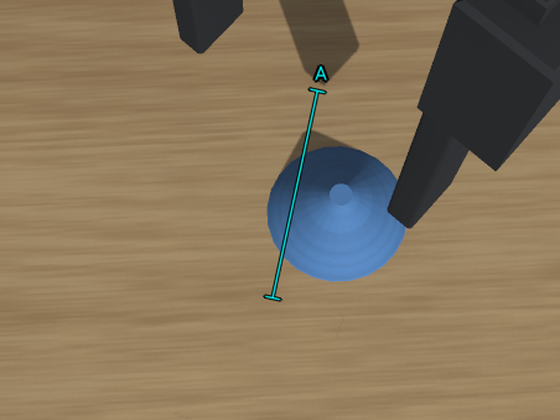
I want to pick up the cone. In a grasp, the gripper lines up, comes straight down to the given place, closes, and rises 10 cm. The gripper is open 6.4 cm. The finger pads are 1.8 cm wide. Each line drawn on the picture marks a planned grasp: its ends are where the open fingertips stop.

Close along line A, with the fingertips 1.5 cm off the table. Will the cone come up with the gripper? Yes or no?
No
